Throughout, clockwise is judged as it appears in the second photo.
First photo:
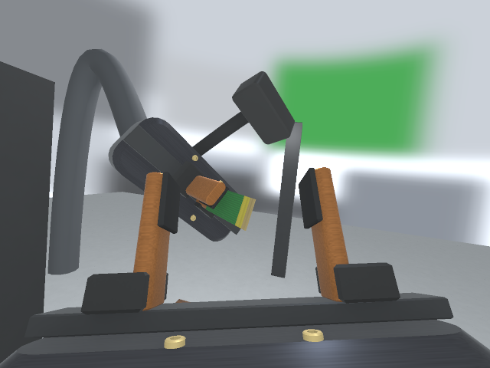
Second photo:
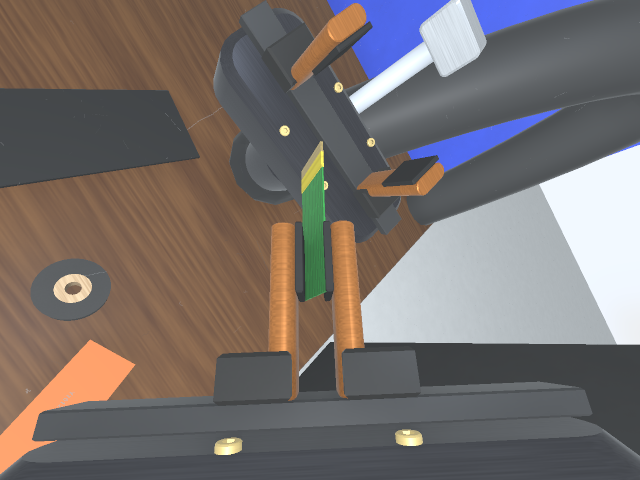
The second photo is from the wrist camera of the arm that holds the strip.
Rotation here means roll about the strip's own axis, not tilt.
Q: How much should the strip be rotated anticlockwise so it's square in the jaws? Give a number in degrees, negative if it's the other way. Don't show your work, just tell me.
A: +23
